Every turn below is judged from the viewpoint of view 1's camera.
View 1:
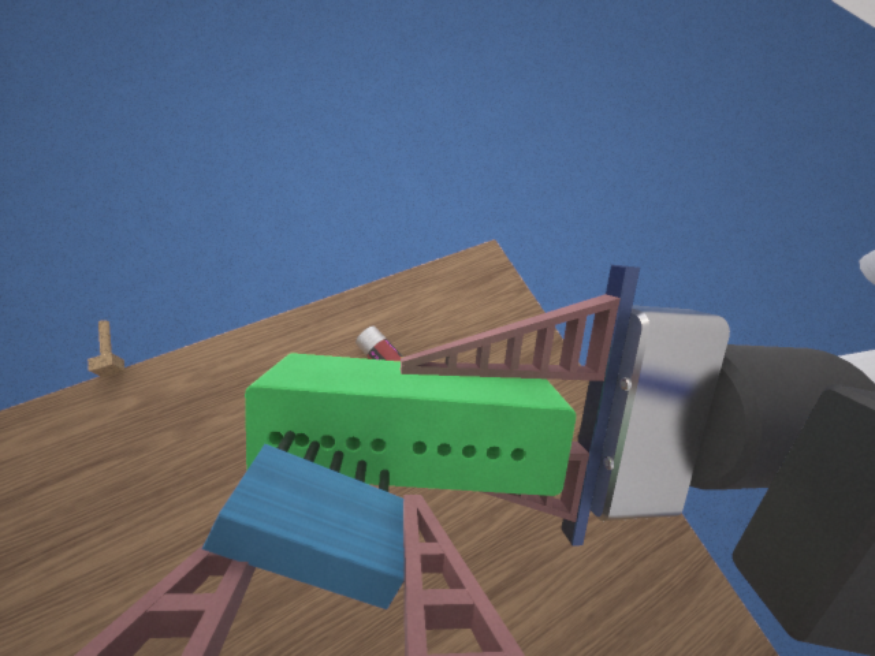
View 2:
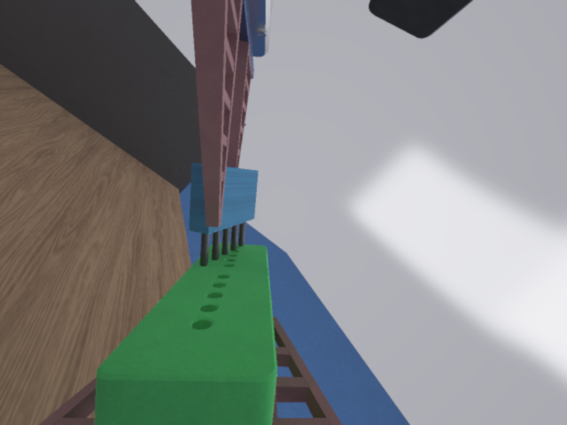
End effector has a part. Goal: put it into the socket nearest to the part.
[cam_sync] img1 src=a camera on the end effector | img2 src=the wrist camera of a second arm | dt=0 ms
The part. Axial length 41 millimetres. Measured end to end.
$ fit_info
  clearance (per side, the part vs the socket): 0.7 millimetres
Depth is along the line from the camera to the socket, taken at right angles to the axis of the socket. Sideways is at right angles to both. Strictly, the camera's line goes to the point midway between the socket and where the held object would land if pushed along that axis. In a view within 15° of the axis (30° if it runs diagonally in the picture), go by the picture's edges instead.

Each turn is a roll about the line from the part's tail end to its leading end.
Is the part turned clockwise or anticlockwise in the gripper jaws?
clockwise

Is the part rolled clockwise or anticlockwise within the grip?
clockwise
